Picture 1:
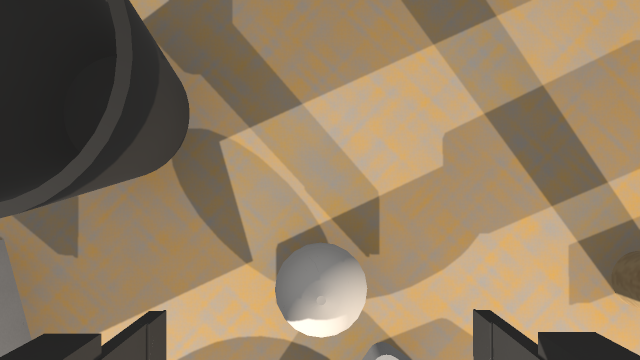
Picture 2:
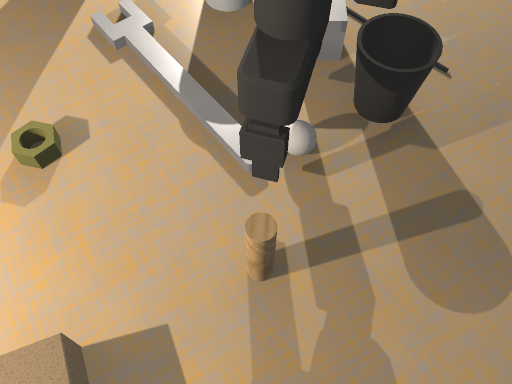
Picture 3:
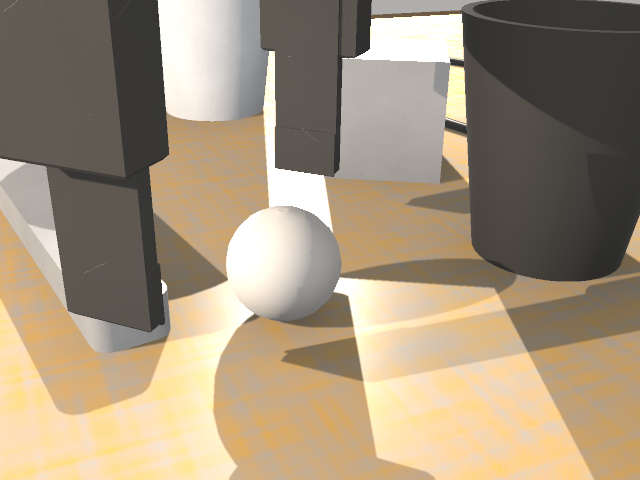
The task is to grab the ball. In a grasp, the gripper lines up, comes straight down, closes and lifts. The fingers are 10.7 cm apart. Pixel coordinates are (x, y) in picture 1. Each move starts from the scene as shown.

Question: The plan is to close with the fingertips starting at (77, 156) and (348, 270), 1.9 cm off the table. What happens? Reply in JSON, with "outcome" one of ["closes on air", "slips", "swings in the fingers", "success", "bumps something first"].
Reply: {"outcome": "bumps something first"}

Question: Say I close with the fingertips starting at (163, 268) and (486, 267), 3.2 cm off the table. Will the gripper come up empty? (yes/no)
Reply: yes
